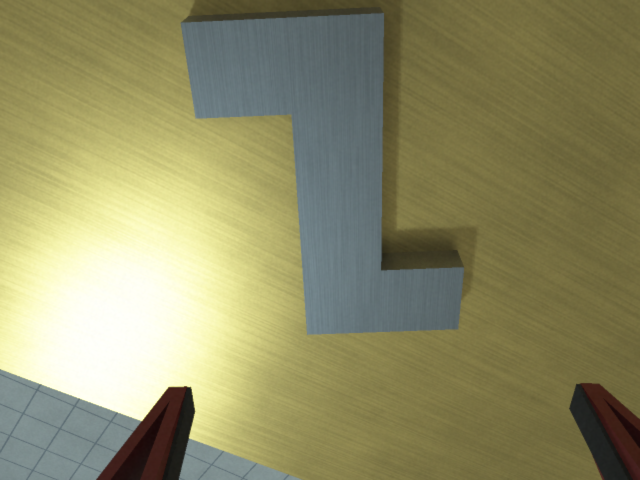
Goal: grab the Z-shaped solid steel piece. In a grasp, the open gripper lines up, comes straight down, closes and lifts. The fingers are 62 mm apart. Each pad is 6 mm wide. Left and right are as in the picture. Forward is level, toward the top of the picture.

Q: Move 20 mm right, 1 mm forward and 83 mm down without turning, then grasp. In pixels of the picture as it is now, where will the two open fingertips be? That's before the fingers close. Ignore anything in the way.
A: (317, 181) and (533, 179)

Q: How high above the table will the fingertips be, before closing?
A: 7 mm

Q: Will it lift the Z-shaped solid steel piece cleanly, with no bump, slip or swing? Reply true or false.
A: false

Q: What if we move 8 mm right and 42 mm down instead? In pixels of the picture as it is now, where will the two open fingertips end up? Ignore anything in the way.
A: (265, 262) and (539, 260)

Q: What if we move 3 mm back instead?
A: (195, 411) and (568, 409)
